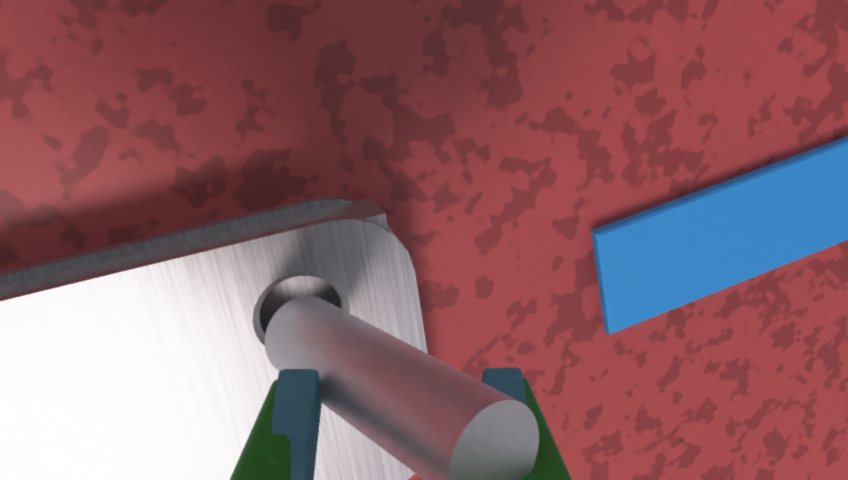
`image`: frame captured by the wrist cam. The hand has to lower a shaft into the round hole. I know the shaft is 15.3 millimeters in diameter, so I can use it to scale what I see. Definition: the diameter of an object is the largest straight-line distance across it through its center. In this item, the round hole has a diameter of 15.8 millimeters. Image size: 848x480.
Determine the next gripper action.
Swing the shaft's rear end 19° left and 4° away from the camera, pivoting on its tip. Move the shaft 0.0011 m right and 0.0013 m towards the camera. Then slide it straight in.
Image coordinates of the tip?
(303, 336)
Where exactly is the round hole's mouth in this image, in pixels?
(302, 315)
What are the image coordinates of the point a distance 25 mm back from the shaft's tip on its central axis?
(375, 381)
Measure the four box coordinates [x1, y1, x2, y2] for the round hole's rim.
[260, 278, 342, 352]
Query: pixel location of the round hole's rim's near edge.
(289, 280)
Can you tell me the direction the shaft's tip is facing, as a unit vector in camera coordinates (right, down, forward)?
[-0.59, -0.19, 0.79]
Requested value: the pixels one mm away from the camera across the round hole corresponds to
4.6
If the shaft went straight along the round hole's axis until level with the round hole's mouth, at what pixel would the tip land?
(298, 323)
